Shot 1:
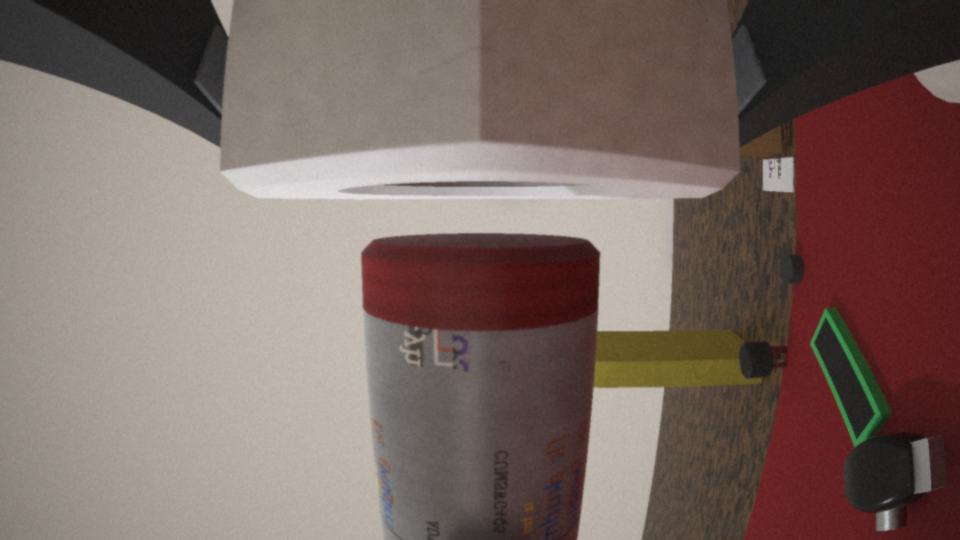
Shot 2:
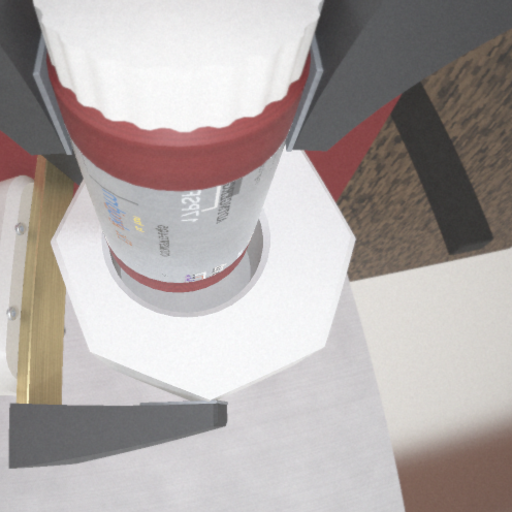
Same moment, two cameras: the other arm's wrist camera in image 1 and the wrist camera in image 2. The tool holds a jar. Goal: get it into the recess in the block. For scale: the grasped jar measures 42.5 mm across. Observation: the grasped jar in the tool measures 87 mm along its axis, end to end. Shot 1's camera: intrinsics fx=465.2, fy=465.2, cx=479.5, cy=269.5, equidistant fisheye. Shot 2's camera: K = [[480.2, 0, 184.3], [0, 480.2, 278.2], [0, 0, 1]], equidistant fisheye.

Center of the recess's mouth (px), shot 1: (483, 190)
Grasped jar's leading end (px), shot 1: (480, 238)
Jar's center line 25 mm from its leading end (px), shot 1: (480, 372)
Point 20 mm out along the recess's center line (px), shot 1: (483, 298)
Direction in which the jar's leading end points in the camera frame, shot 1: [0.00, -0.99, -0.13]
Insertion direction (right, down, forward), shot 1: [0.00, -0.99, -0.12]
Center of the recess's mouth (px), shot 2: (186, 234)
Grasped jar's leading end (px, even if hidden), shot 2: (178, 224)
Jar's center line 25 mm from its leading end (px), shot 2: (178, 182)
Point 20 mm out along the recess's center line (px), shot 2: (186, 205)
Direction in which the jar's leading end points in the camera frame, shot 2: [-0.01, 0.31, 0.95]
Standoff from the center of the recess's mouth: 0.0087 m
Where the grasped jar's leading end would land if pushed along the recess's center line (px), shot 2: (178, 236)
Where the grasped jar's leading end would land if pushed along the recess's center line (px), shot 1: (480, 190)
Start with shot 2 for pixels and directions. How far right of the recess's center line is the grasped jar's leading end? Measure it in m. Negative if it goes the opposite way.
-0.0023
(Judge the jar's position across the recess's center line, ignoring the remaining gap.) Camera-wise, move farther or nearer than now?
Farther
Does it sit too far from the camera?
No.
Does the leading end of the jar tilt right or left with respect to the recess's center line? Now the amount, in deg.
Left, 0.5°
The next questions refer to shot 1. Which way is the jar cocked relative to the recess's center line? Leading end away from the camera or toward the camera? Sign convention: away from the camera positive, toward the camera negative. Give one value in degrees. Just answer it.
-0.5
